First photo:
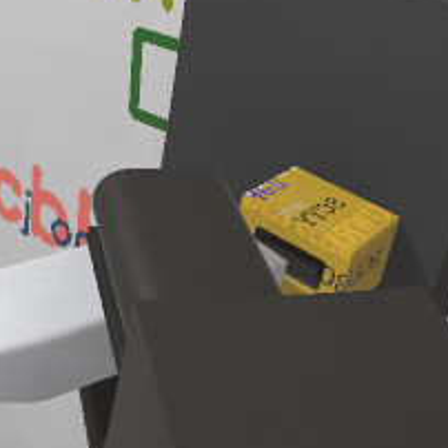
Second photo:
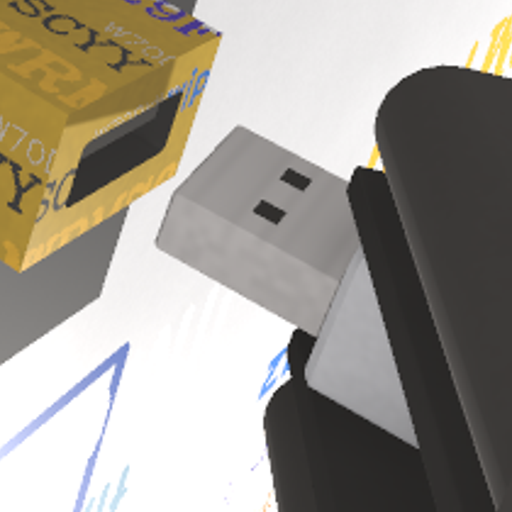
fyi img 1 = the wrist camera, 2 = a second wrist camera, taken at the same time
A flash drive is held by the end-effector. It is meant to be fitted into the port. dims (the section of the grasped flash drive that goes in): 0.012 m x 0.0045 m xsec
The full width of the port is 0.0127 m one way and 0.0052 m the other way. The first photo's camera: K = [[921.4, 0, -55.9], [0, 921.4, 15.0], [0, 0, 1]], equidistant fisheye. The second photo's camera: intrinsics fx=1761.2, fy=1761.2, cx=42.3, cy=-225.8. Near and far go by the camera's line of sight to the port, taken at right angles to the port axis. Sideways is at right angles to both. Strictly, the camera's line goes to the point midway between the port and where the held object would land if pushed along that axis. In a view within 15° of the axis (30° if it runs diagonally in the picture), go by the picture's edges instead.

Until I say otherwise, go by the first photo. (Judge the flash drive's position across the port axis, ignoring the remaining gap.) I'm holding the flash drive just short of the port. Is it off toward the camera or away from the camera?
It's off away from the camera.

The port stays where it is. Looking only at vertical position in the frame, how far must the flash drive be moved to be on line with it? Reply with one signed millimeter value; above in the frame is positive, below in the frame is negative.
-3 mm

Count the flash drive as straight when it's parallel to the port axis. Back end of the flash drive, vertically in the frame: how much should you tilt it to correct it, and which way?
8°, down

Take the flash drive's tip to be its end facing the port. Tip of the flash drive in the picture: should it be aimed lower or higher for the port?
higher

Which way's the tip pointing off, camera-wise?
Toward the camera.

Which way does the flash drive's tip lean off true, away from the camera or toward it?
Toward
